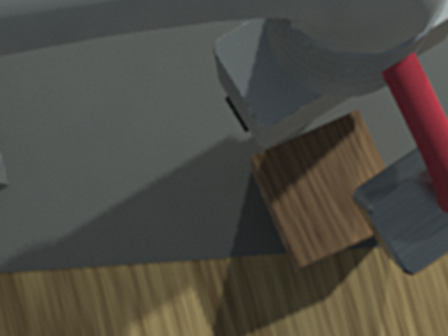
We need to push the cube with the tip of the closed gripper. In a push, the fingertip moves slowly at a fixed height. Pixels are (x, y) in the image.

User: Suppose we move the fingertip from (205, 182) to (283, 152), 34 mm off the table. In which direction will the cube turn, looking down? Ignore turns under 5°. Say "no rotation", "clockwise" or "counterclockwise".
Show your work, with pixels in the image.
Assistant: In the image, it goes mostly right.
The center of mass is at (325, 192).
The push's line passes above the center of mass.
Pushing right, above the center of mass, turns it clockwise.
Answer: clockwise
